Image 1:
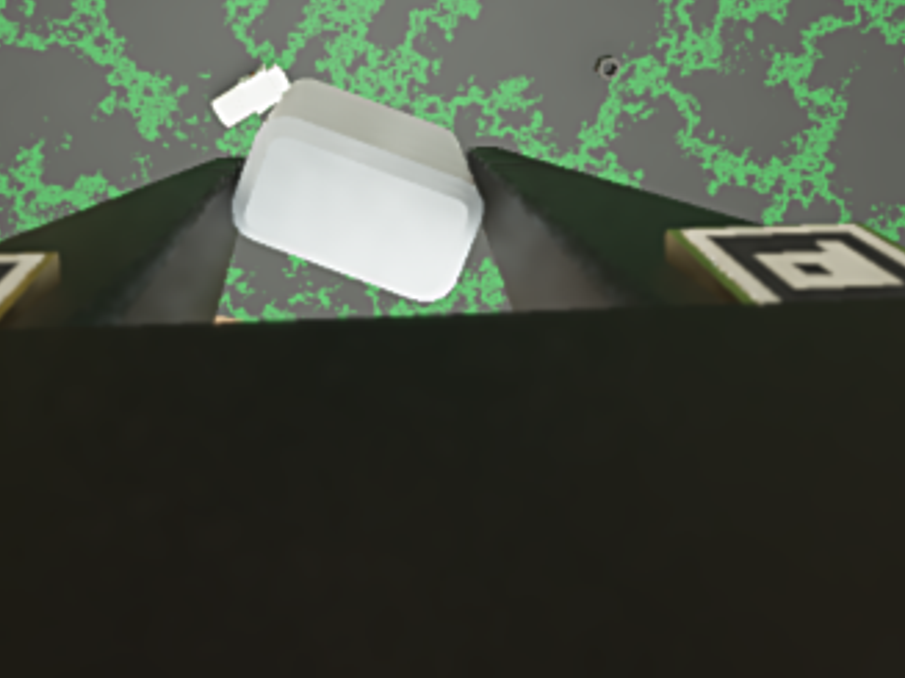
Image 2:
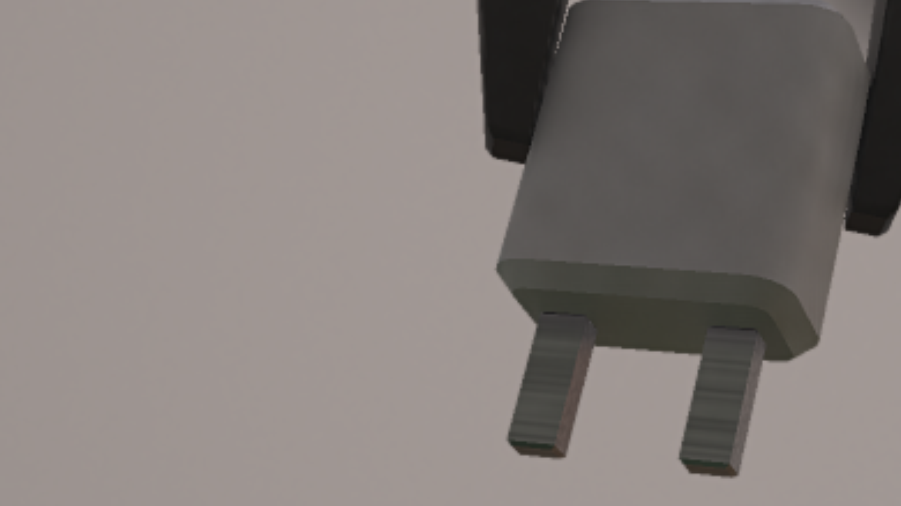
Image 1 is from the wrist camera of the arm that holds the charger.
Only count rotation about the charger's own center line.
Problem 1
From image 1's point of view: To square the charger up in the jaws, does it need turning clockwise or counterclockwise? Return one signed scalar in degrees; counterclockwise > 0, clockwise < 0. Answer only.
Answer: 23
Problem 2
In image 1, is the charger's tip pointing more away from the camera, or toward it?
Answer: Away
